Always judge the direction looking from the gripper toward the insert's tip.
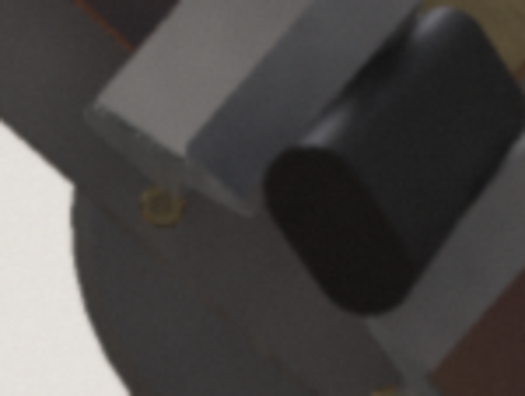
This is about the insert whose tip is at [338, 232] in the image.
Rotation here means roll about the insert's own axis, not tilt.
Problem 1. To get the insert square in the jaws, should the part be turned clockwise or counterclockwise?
Clockwise
